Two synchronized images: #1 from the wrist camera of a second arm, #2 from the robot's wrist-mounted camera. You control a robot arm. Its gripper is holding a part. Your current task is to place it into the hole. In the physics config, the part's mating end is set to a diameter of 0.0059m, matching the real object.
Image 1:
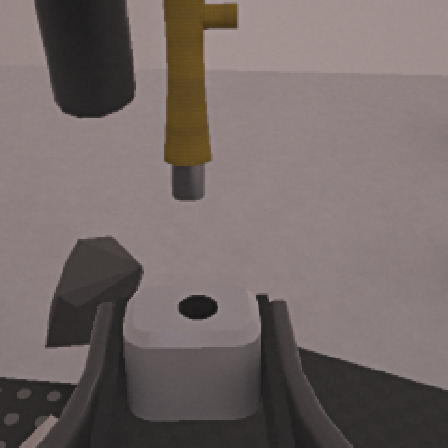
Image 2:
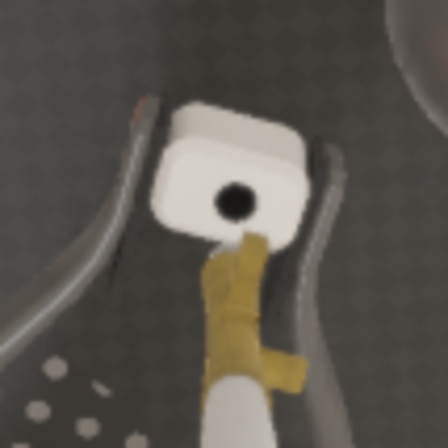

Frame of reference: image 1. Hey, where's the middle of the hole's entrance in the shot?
[198, 306]
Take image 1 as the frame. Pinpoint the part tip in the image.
[188, 195]
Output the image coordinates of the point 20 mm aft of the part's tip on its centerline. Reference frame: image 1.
[186, 79]
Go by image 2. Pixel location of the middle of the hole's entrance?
[236, 202]
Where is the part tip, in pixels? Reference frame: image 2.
[229, 261]
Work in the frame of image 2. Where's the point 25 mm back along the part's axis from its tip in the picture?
[232, 339]
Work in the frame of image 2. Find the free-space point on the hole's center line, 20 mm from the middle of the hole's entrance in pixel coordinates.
[234, 263]
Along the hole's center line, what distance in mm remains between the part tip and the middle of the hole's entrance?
21.2 mm
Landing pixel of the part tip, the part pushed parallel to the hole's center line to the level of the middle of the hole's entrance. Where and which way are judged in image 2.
[231, 197]
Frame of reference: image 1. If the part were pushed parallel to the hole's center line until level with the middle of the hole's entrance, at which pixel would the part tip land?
[192, 304]
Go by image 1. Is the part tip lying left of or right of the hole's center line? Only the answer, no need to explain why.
Left
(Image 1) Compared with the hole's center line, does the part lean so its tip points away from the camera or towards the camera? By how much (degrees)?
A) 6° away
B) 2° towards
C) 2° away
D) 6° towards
D
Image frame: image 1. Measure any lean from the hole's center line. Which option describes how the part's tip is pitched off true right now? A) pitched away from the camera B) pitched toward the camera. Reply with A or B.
B
